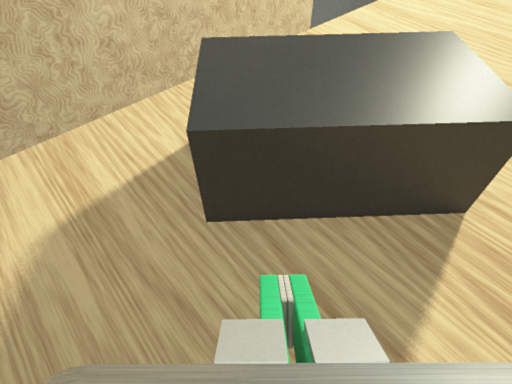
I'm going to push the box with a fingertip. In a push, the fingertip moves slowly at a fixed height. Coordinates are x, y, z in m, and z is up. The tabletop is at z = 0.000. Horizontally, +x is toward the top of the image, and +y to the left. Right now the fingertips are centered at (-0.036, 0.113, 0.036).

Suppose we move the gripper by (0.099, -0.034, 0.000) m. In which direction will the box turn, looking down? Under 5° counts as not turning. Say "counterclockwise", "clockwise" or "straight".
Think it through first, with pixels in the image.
The push goes from (282, 295) to (328, 141).
In the image, it goes mostly up.
The center of mass is at (332, 124).
The push's line passes through the center of mass.
Pushing up, through the center of mass, slides it with almost no turn.
Answer: straight

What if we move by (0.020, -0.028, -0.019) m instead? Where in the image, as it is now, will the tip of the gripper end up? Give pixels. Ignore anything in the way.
(333, 271)

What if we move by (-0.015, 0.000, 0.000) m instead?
(284, 331)

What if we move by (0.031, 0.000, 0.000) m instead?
(280, 233)

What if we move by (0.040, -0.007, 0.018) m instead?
(294, 195)
